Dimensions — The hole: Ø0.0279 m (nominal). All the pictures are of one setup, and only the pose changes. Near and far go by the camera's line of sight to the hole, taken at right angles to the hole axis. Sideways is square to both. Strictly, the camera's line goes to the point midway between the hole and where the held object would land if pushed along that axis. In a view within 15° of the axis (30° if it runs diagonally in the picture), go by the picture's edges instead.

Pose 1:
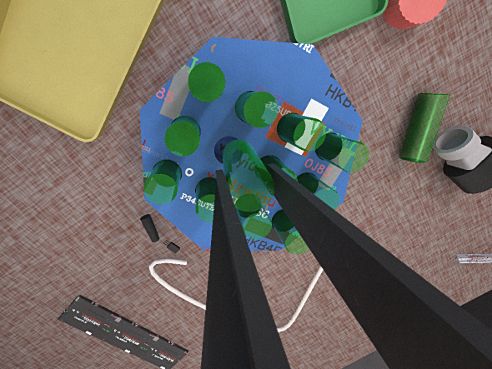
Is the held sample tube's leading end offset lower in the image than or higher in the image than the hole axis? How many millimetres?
3.5 mm higher
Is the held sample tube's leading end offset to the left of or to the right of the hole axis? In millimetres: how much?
4.3 mm right
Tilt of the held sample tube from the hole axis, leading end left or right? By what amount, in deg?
4° right
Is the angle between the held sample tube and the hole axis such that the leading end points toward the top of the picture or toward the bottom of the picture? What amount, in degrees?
1° up
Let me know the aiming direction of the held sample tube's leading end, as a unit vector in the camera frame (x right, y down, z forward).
[-0.02, -0.32, 0.95]

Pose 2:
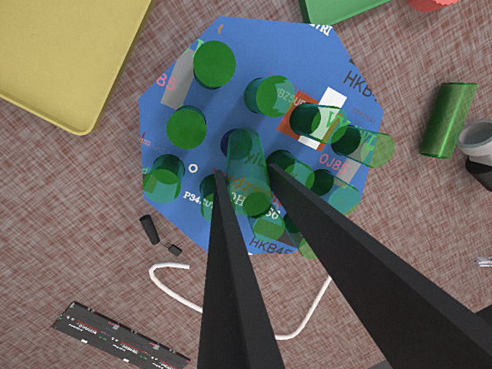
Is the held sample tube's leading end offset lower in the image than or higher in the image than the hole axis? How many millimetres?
4.6 mm higher
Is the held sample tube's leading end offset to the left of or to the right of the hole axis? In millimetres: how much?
4.2 mm right
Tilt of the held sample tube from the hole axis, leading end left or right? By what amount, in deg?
8° right
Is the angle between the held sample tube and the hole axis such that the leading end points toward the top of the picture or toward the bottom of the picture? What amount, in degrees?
13° up
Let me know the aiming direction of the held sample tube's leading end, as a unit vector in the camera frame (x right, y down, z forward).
[0.06, -0.52, 0.85]

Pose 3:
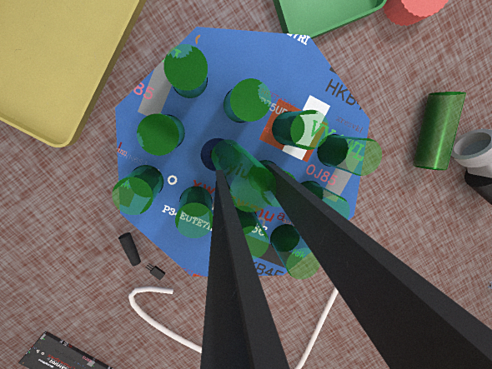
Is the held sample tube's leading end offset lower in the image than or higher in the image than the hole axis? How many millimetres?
0.3 mm higher
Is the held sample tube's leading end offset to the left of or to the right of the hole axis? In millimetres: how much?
7.7 mm right
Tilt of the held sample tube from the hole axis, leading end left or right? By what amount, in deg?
6° left
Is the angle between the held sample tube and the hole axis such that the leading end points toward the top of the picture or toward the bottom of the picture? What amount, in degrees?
7° up
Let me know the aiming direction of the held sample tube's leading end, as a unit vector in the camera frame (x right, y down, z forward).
[-0.18, -0.33, 0.93]

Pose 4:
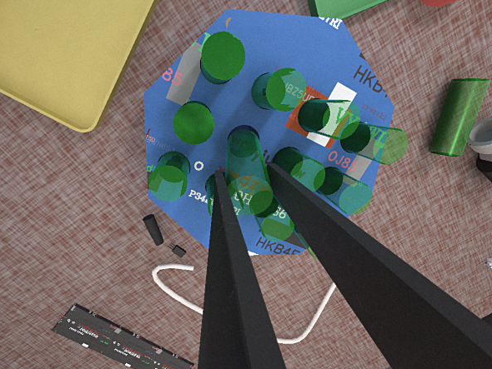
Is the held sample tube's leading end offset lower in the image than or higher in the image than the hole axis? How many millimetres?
0.8 mm lower
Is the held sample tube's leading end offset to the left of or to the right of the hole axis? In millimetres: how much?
1.8 mm left
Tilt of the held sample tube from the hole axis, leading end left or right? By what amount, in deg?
7° right
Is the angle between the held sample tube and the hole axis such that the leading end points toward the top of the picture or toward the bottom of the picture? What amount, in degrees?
12° up
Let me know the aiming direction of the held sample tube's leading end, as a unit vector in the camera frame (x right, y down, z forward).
[0.04, -0.49, 0.87]

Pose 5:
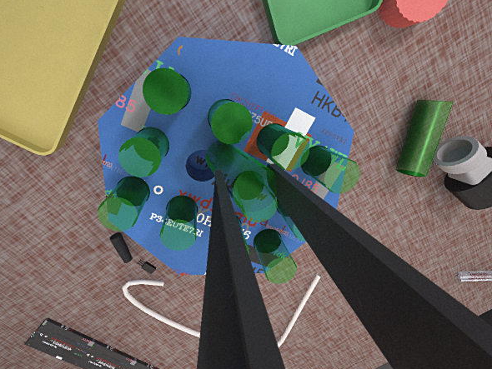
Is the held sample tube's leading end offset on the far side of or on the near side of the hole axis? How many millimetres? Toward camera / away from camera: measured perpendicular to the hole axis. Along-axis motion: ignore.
6.8 mm to the near side
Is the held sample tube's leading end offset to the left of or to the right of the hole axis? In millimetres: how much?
16.7 mm right
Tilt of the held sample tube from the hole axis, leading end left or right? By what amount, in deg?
10° left
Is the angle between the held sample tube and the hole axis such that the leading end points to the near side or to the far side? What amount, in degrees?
2° to the near side
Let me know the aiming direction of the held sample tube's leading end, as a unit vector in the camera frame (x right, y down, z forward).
[-0.26, -0.31, 0.91]

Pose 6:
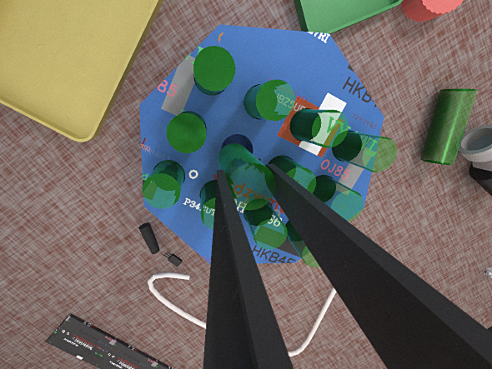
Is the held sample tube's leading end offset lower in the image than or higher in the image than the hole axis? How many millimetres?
5.4 mm lower
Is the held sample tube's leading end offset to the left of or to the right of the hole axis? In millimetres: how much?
4.2 mm left
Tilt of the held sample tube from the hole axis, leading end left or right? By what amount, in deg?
0°
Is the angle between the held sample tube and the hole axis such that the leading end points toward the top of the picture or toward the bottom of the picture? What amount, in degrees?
0°
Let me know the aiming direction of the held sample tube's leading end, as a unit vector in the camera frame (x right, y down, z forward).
[-0.08, -0.26, 0.96]

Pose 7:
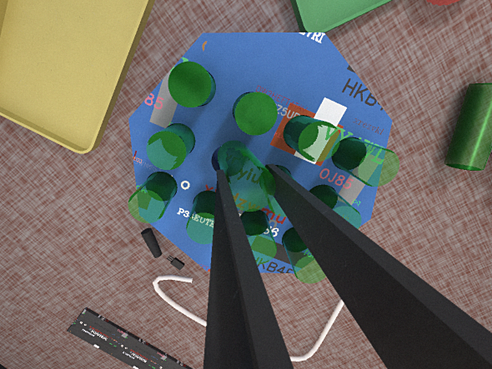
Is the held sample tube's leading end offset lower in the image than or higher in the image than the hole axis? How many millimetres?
4.9 mm higher
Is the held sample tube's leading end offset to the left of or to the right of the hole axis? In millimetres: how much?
4.2 mm right
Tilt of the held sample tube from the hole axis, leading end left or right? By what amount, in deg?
7° left
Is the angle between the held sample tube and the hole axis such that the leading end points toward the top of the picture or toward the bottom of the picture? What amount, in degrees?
1° up
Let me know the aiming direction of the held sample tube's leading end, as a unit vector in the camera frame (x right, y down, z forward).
[-0.09, -0.31, 0.95]

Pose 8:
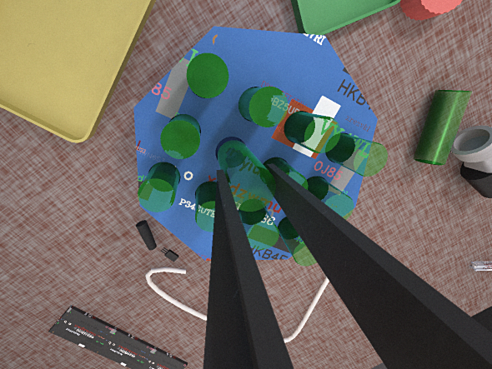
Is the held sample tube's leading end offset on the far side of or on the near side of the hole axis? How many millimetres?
0.0 mm
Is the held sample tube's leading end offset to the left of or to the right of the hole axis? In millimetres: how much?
0.0 mm
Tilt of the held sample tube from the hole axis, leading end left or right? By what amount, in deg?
0°
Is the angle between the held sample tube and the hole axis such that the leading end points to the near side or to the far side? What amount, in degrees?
0°
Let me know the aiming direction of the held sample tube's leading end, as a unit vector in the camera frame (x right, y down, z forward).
[-0.09, -0.31, 0.95]
